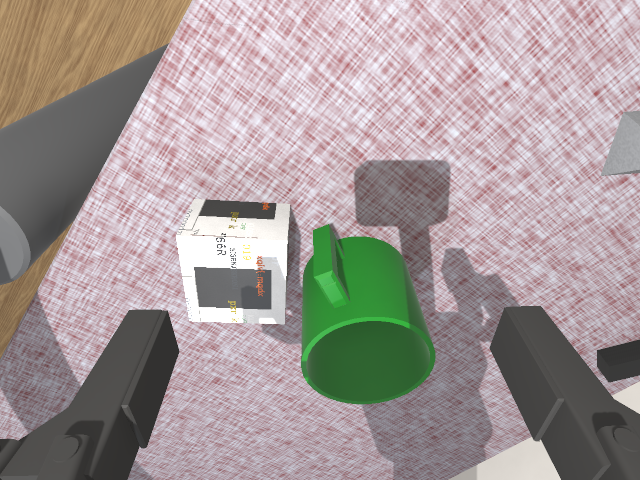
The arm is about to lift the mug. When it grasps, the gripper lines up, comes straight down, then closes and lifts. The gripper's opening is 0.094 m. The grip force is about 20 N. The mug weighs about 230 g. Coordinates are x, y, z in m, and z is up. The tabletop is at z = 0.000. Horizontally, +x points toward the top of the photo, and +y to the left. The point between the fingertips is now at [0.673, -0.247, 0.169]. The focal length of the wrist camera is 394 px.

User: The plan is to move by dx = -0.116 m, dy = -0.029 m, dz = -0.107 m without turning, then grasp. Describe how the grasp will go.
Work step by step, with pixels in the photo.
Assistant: Open fingertips: [297, 330] and [434, 328]
Their height above the table: 0.061 m
Way in: clear.
The fingers overlap it by 0.023 m from their tips.
Width at the pads: 0.085 m
Once gripped, the pads press on it head-on.
Weight: about 230 g
Center of mass: [357, 305], 0.003 m horizontally from the middle of where it's gripped
The pads can hold that.
Answer: It's held firmly, and lifts cleanly.

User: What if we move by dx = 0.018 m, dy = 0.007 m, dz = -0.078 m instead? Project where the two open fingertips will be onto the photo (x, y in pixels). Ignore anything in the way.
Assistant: [199, 163] and [418, 163]
